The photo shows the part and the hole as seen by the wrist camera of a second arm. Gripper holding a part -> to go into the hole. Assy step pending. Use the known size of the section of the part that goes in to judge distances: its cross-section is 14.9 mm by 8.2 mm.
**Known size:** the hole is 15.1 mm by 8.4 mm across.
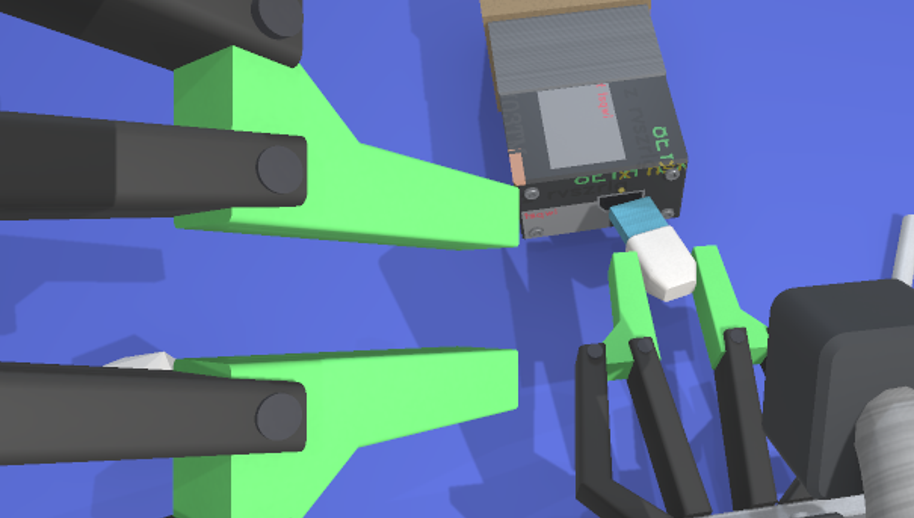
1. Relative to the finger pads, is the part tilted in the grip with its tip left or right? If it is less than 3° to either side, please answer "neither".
left

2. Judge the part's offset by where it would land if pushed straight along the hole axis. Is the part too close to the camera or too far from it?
Too close

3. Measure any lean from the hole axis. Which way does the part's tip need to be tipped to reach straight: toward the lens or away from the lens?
Toward the lens, by 4°.

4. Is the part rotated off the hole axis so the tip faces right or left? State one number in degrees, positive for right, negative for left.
-16

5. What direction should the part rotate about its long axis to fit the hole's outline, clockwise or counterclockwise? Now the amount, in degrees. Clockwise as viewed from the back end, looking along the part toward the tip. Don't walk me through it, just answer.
counterclockwise, 7°

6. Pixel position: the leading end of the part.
(628, 209)

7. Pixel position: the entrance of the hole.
(620, 201)

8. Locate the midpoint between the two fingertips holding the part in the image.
(661, 259)

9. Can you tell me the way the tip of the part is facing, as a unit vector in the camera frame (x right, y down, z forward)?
[-0.43, -0.75, 0.50]

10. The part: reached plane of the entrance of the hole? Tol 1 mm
no

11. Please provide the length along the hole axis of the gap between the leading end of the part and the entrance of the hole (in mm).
7 mm

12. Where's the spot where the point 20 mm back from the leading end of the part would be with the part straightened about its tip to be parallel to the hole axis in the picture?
(639, 258)

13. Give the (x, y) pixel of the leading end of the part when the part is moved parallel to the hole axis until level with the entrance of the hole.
(624, 193)

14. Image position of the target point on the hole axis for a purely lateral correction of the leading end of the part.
(624, 217)
